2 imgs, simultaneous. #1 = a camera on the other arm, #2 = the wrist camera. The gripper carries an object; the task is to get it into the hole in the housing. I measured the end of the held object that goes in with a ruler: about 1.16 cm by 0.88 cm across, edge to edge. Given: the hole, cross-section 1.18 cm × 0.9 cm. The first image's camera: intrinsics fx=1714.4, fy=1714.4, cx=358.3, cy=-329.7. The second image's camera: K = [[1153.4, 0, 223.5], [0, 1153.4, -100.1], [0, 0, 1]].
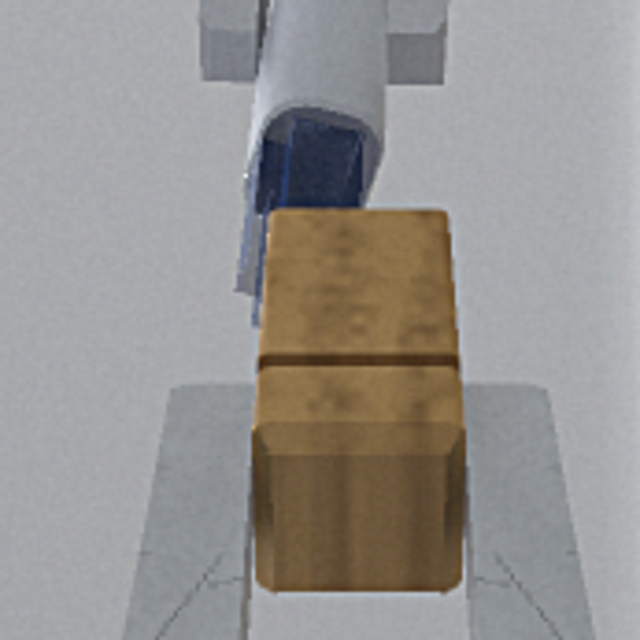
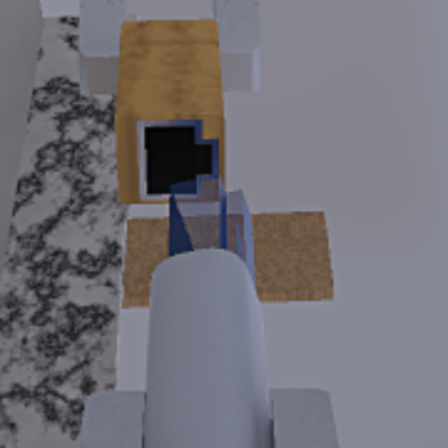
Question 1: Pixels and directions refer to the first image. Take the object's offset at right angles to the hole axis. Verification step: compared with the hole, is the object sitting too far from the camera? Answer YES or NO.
YES

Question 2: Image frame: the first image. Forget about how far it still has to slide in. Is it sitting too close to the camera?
No

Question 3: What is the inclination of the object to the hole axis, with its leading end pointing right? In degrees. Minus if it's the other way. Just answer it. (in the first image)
-1

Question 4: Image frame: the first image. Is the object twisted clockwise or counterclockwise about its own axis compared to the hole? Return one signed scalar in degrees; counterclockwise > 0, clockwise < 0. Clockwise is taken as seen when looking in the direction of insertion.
15

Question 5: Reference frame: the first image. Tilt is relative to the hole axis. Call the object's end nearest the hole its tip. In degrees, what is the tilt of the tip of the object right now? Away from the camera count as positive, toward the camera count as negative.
+2°

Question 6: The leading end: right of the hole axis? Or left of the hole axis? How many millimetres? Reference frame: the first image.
4.5 mm left
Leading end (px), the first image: [304, 286]
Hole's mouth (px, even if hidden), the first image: [358, 285]
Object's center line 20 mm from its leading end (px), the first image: [315, 137]
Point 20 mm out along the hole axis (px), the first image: [358, 138]
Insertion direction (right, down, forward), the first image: [0.00, 0.35, -0.94]
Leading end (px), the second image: [206, 211]
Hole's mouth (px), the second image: [170, 160]
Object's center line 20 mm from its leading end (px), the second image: [207, 327]
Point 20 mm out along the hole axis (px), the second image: [171, 271]
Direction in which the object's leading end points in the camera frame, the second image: [-0.02, -0.43, 0.90]
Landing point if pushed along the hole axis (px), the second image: [205, 184]
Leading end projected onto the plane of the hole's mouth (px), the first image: [302, 329]

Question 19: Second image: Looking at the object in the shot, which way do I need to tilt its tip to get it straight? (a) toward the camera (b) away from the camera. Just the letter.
a

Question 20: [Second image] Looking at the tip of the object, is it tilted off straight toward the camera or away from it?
Away
